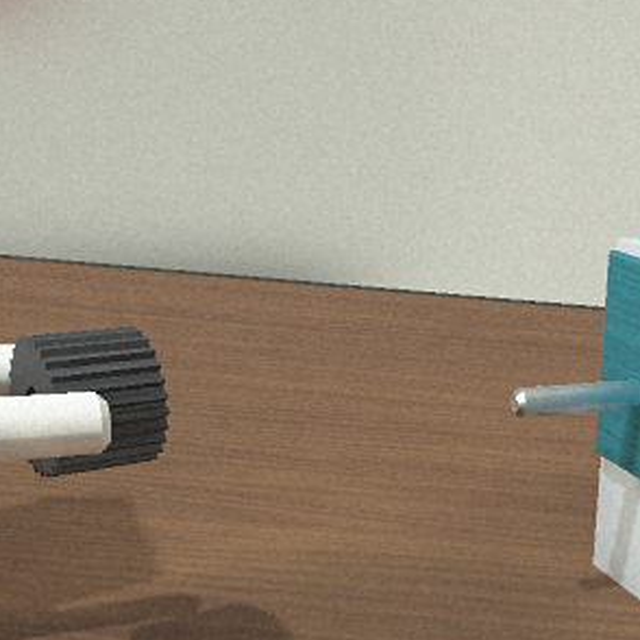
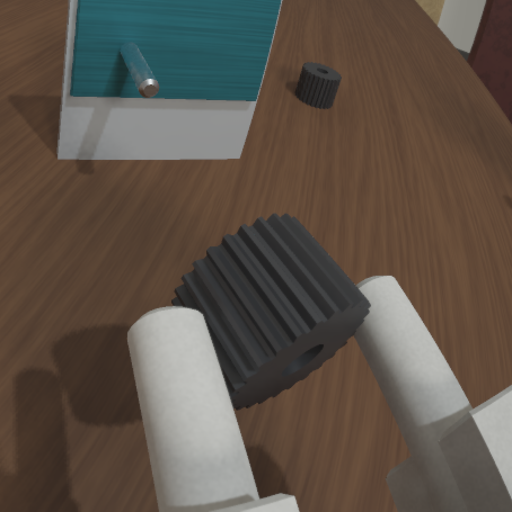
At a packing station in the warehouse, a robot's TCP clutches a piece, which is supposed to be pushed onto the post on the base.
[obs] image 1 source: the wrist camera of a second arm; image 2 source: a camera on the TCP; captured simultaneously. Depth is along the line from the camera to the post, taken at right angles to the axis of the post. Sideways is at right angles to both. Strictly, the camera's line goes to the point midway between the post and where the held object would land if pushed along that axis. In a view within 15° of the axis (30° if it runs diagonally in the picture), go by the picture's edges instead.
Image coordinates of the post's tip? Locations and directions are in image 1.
(514, 403)
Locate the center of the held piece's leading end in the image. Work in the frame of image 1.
(139, 393)
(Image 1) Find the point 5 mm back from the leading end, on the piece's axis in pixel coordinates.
(116, 396)
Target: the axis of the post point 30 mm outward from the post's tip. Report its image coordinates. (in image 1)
(398, 412)
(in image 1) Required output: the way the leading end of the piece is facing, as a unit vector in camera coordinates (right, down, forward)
[0.73, -0.15, 0.67]
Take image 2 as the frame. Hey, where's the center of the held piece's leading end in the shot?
(239, 271)
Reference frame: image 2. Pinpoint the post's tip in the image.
(150, 90)
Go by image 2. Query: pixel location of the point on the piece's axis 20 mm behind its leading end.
(297, 353)
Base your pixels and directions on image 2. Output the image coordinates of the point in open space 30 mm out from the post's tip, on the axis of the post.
(174, 139)
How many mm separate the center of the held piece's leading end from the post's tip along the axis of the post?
86.3 mm
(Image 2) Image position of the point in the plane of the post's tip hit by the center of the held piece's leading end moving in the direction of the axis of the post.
(141, 70)
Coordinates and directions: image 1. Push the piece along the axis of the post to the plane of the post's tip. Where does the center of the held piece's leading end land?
(508, 370)
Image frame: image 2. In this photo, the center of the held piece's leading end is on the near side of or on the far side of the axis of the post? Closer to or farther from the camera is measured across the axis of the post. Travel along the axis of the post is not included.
near side
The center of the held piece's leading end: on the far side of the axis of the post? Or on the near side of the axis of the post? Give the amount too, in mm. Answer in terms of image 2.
near side, 8.3 mm
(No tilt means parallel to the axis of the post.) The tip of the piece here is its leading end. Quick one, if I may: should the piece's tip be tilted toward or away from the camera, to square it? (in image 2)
Away
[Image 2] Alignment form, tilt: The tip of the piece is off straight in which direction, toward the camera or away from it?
The tip is off straight by 7.2° toward the camera.
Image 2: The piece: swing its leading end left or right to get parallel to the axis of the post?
right
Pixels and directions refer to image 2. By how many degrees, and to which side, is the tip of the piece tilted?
10.4° to the left
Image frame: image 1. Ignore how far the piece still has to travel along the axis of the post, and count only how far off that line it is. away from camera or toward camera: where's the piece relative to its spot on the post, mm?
away from camera, 1.9 mm
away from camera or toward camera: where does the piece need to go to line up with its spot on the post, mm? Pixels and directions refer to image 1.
toward camera, 1.9 mm
